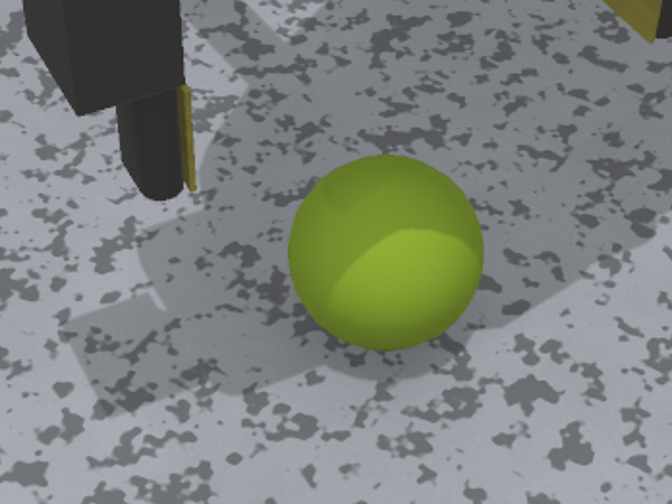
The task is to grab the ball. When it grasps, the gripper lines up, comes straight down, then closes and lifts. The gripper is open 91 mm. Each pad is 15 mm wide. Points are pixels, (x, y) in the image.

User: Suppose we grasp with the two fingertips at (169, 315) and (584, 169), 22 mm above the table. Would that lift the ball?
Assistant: Yes
